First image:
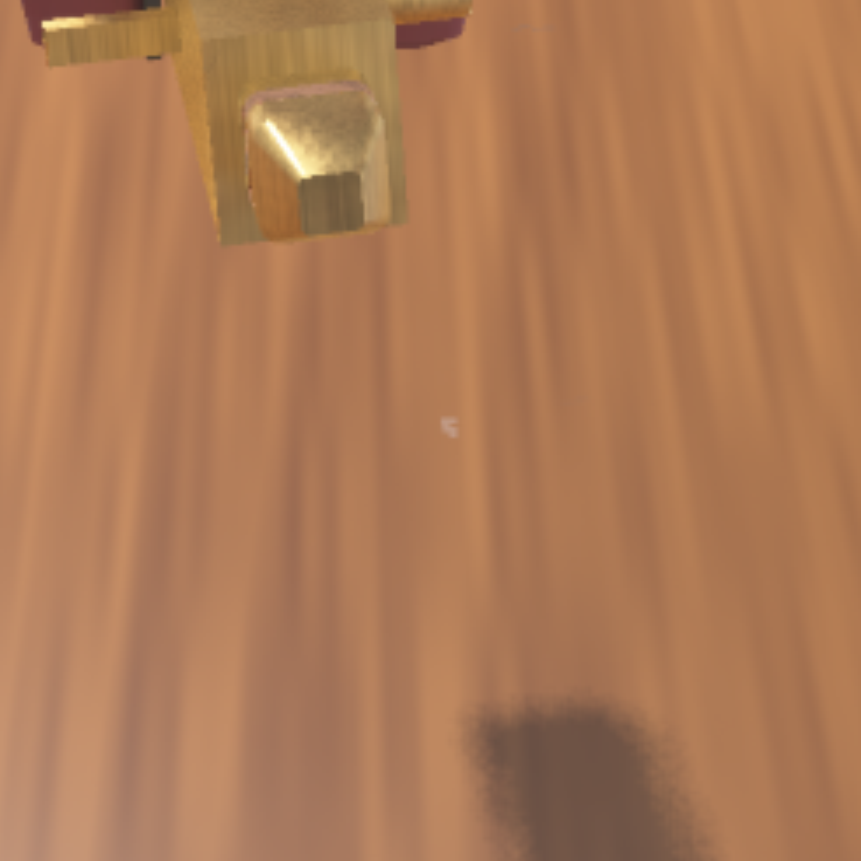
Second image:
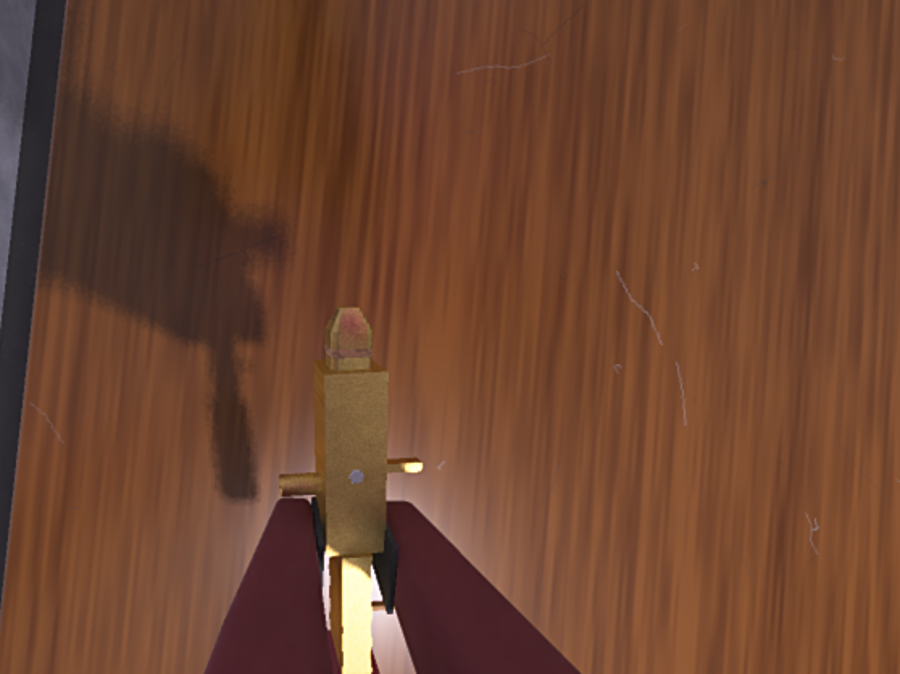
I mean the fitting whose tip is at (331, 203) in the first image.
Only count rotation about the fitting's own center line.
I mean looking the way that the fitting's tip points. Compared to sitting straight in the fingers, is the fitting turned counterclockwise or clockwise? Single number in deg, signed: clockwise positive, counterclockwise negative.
5
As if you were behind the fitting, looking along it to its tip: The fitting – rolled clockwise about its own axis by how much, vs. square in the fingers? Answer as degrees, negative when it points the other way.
5
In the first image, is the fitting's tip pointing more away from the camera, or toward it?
toward
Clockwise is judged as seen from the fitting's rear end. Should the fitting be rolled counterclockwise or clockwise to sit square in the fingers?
counterclockwise
